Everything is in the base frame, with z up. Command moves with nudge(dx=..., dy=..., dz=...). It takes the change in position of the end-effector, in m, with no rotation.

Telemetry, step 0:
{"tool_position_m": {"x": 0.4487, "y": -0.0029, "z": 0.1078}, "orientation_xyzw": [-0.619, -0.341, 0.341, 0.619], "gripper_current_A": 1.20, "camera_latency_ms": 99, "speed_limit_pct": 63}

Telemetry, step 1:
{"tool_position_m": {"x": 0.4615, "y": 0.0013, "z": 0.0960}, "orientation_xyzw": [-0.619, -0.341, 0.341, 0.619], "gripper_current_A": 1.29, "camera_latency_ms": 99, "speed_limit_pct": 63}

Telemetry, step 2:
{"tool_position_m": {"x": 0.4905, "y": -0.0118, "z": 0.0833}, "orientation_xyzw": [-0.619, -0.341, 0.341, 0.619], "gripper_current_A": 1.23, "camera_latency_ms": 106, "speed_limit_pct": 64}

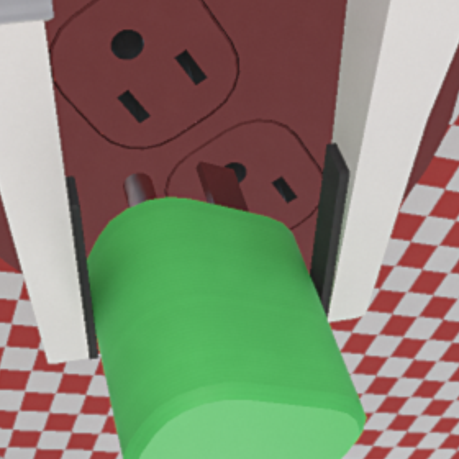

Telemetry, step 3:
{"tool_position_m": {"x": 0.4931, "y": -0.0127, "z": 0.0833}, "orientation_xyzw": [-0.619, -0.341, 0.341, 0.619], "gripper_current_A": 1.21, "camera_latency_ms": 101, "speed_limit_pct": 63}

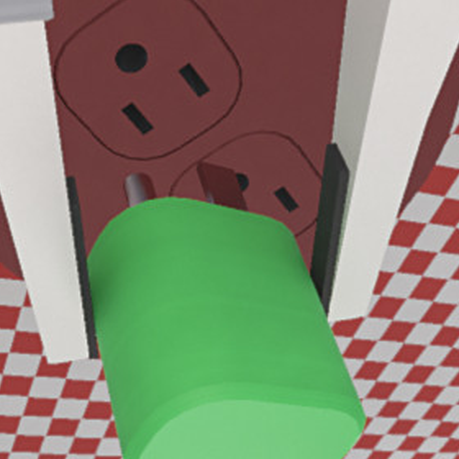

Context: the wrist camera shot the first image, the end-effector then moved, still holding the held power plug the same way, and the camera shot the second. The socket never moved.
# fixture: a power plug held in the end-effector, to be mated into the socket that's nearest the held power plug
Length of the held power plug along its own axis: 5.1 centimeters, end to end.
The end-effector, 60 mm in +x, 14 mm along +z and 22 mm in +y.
nudge(dx=0.0600, dy=0.0220, dz=0.0140)

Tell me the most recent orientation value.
[-0.619, -0.341, 0.341, 0.619]

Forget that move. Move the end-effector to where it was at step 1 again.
nudge(dx=-0.0316, dy=0.0140, dz=0.0127)
